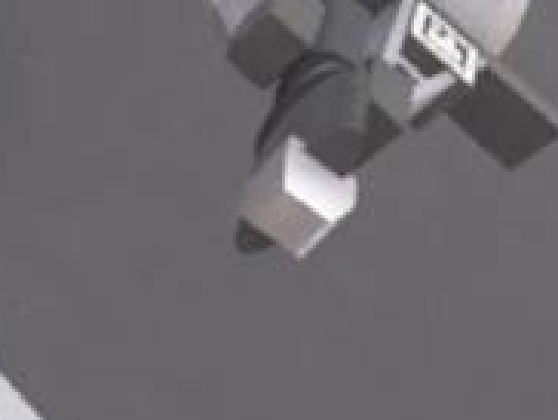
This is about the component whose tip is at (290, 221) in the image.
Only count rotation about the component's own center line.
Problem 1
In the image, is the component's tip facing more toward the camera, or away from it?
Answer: toward
